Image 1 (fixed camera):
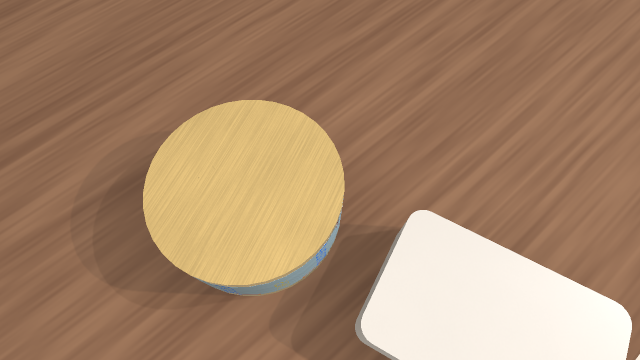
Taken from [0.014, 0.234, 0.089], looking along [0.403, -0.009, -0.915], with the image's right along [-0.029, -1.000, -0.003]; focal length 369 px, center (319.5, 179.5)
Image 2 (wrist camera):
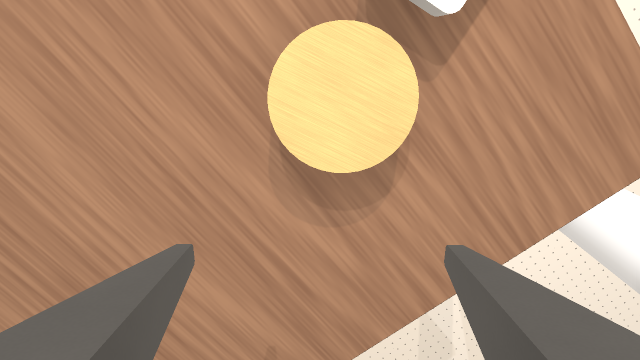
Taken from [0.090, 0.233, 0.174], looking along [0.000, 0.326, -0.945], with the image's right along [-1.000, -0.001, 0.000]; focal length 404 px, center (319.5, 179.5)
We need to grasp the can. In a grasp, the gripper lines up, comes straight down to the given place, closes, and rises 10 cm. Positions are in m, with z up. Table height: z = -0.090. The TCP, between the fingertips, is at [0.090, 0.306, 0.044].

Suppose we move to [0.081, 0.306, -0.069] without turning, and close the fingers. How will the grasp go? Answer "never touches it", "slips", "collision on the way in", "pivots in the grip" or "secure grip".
slips
